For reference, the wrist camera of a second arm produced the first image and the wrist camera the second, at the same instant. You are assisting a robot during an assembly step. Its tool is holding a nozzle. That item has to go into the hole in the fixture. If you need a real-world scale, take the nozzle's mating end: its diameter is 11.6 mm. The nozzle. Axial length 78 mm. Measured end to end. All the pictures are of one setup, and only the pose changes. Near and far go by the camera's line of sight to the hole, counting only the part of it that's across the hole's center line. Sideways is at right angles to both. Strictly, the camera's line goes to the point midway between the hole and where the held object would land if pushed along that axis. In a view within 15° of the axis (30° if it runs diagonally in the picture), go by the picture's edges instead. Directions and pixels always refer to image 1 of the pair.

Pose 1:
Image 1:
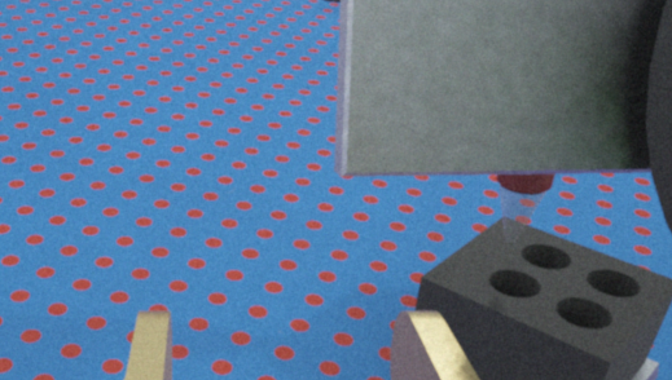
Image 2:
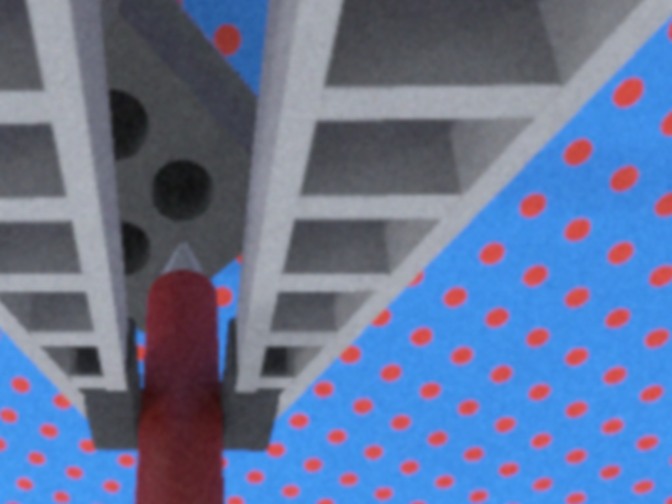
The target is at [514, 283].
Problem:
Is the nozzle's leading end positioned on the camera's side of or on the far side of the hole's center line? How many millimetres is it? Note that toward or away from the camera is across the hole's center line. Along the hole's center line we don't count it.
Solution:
7.2 mm to the far side
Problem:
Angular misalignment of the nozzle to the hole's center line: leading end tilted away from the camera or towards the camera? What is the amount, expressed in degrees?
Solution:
2.9 degrees towards
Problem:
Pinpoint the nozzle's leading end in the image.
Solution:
[509, 241]

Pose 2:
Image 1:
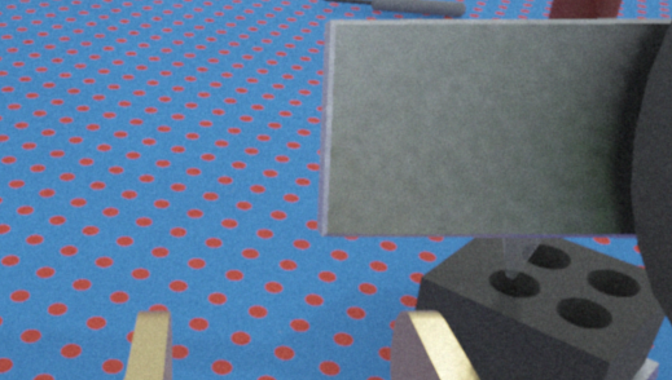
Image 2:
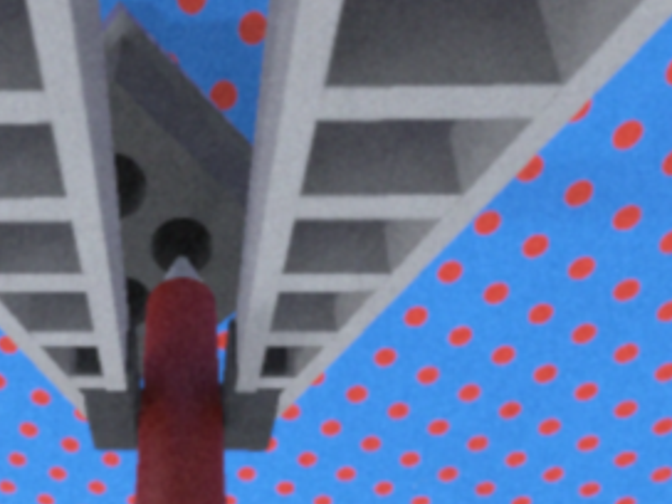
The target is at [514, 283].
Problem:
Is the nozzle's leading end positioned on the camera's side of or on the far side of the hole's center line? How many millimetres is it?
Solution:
3.0 mm to the far side
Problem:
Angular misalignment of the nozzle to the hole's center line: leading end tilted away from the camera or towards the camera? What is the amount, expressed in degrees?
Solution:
0.0 degrees
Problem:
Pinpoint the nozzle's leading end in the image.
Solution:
[510, 276]

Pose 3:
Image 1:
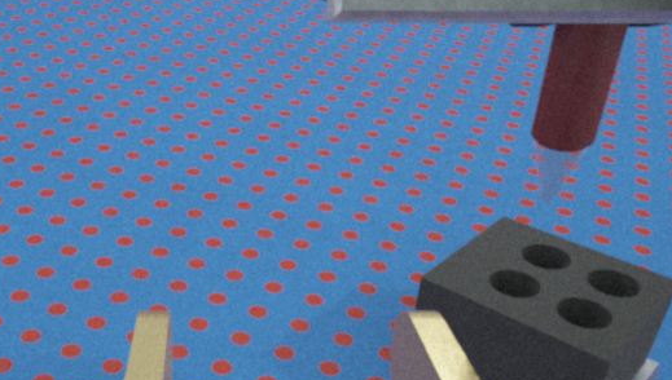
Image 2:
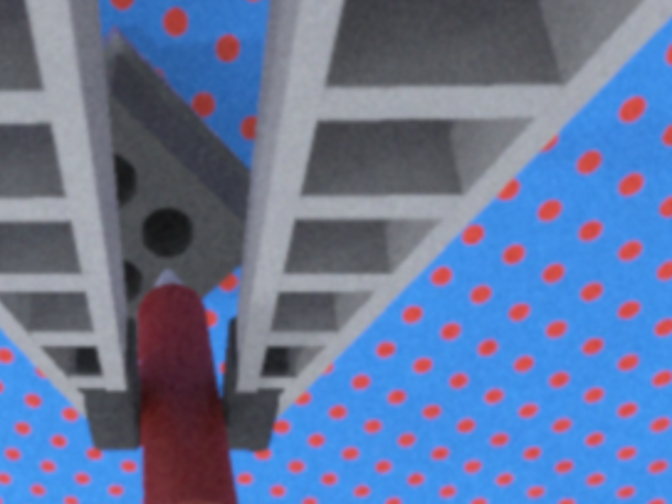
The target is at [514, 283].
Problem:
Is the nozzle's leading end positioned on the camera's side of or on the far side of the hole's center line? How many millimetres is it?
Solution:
4.4 mm to the camera's side
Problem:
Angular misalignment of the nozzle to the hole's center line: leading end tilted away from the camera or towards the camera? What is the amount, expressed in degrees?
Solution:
4.8 degrees away
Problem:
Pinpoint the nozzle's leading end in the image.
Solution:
[545, 200]

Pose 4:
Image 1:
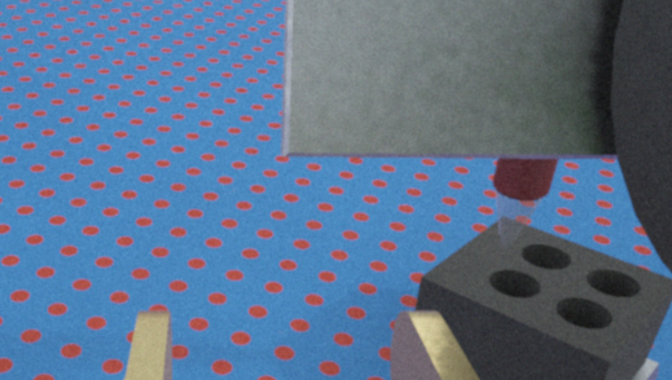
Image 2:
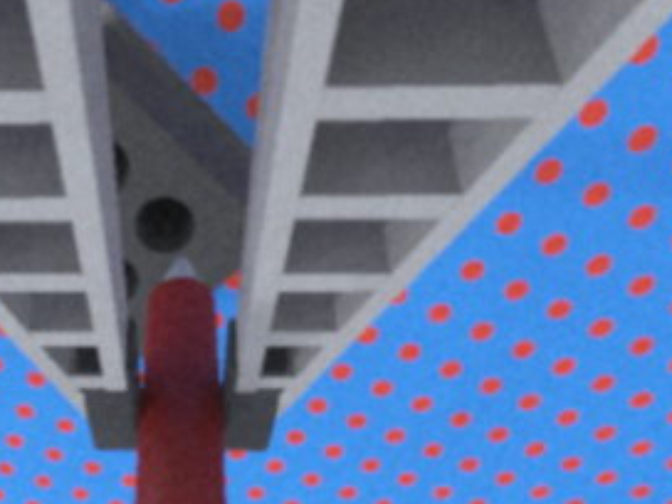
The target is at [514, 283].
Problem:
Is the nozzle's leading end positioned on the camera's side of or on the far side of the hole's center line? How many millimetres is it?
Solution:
1.3 mm to the far side
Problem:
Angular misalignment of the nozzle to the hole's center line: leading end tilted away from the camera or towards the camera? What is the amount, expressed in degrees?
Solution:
0.0 degrees
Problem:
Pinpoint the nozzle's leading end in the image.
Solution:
[505, 245]
